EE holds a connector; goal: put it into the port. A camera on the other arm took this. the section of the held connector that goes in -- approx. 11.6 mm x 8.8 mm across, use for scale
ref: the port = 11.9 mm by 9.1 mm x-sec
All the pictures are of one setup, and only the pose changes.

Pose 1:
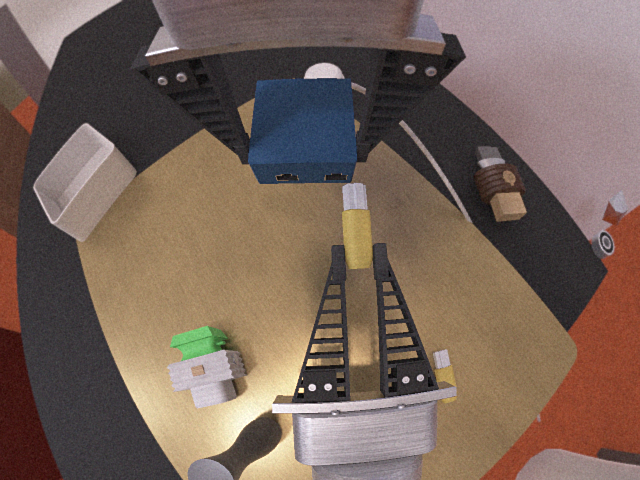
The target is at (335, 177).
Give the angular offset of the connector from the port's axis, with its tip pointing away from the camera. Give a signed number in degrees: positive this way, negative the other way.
-6
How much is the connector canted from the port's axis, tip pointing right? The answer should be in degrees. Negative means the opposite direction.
-2
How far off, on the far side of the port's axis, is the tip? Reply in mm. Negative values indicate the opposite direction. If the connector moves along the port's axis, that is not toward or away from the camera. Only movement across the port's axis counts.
3.2
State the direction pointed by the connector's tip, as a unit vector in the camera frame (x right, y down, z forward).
[-0.05, -0.99, 0.13]

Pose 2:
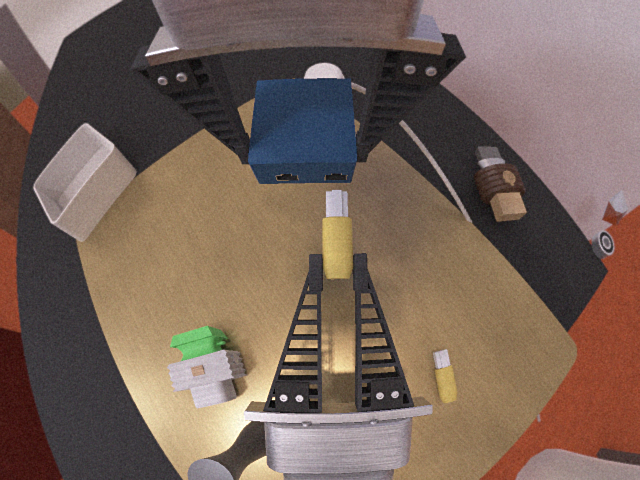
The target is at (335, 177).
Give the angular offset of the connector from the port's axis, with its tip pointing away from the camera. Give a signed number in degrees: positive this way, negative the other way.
0
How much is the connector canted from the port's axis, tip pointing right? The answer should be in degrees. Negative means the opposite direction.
0
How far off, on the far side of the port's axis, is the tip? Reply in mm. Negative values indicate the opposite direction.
0.0
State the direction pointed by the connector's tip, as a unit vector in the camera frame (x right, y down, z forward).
[-0.01, -0.97, 0.23]

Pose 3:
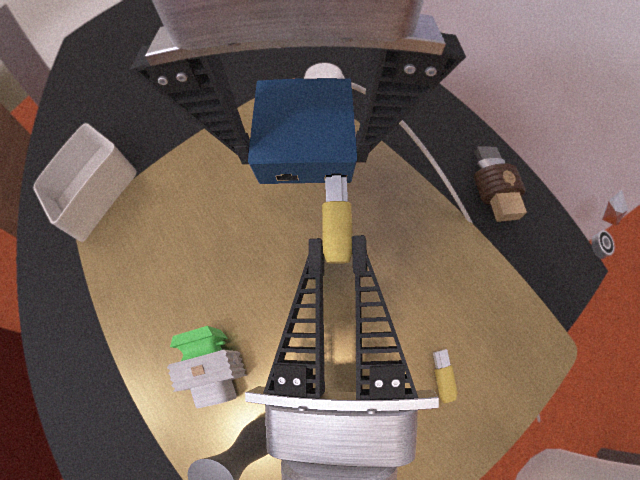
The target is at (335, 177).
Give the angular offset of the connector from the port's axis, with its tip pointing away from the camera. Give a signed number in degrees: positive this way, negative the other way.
0
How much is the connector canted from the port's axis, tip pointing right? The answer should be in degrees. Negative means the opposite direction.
0
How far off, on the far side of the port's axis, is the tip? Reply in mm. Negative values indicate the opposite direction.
0.1
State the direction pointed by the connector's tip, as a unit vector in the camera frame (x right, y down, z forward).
[-0.01, -0.97, 0.24]

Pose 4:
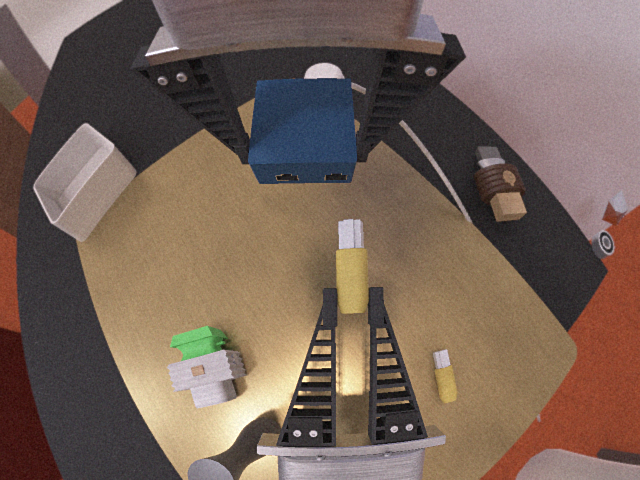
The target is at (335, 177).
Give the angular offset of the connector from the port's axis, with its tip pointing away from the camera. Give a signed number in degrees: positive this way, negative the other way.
0
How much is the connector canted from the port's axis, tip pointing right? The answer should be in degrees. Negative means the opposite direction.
0
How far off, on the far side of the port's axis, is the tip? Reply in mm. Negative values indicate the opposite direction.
-4.6
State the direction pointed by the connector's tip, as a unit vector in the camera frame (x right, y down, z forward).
[-0.01, -0.97, 0.23]

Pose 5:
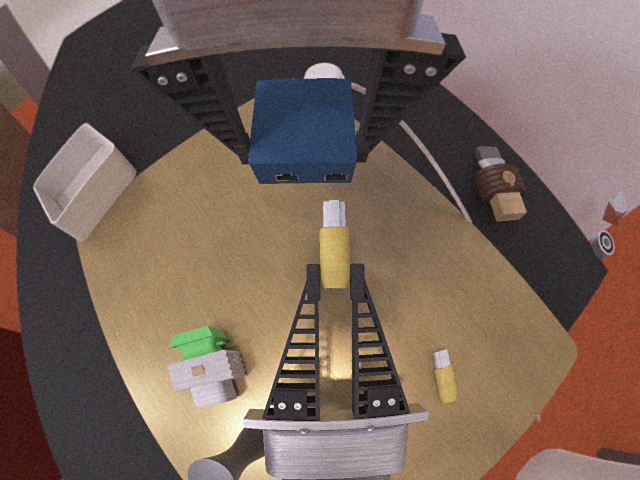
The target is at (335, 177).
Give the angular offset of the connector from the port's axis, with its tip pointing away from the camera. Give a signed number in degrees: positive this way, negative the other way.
0
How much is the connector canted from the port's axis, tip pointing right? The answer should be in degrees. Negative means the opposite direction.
0
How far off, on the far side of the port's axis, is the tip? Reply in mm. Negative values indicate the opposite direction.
2.0
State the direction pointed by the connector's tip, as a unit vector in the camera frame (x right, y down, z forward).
[-0.01, -0.97, 0.23]

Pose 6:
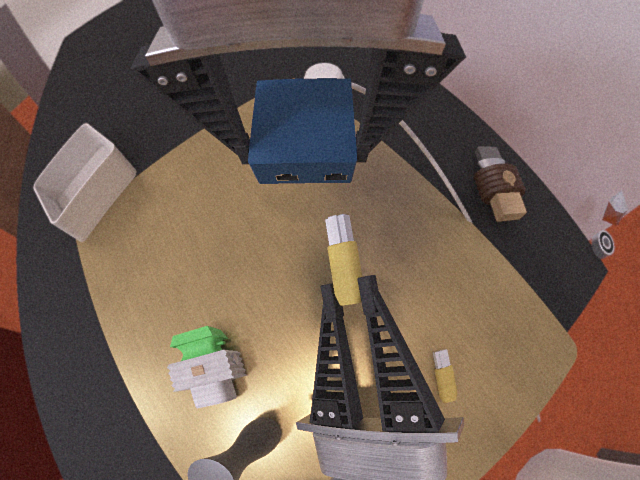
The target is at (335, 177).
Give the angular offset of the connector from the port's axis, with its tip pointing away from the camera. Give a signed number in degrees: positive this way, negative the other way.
-3
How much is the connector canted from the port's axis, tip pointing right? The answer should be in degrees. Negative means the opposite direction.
-8
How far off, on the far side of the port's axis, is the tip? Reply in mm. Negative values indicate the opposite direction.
0.0
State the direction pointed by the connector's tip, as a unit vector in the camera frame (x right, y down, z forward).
[-0.15, -0.97, 0.19]

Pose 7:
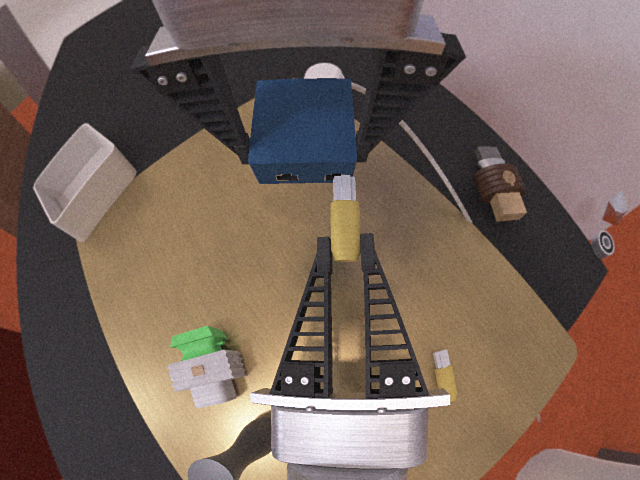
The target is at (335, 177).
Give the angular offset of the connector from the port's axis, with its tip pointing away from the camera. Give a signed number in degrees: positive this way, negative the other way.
0
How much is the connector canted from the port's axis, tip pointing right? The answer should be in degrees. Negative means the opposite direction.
0
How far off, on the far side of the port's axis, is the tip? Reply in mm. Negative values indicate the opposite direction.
1.2
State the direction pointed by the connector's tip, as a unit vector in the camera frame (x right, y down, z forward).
[-0.01, -0.97, 0.23]

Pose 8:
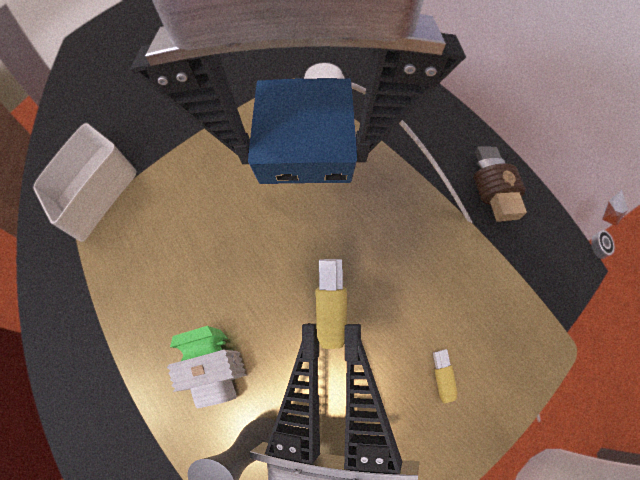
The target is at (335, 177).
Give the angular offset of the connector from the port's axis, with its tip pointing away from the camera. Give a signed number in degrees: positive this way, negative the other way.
-14
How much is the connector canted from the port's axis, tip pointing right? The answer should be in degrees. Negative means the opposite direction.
0
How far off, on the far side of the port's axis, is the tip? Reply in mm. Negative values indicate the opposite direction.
-4.9
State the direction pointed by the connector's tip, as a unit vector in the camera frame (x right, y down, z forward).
[-0.03, -1.00, 0.00]
